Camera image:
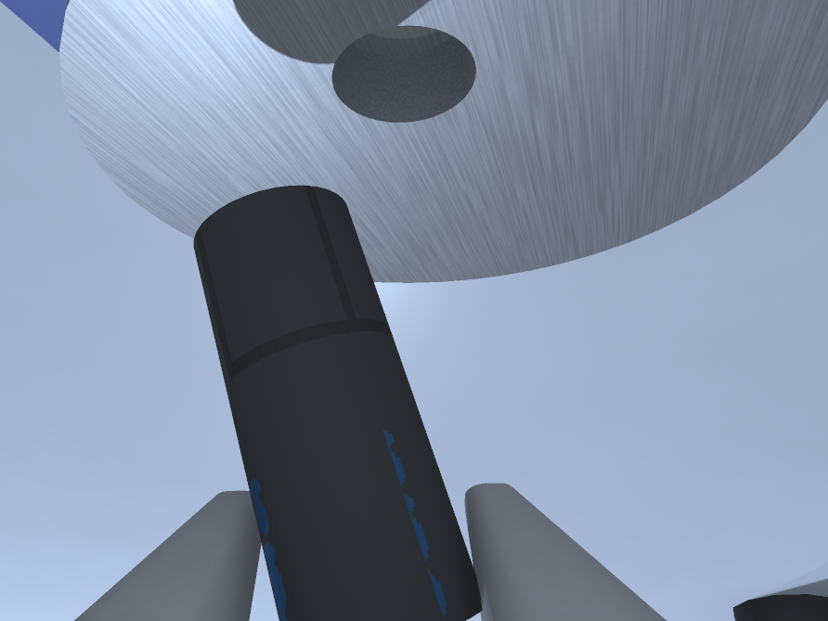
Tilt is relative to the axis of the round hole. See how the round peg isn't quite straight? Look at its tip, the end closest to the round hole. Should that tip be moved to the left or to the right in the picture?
Right

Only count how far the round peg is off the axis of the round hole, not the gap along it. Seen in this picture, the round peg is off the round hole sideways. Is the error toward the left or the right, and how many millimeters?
Toward the left, 18 mm

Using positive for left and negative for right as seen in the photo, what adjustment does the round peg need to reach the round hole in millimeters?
-18 mm

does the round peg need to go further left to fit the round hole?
no
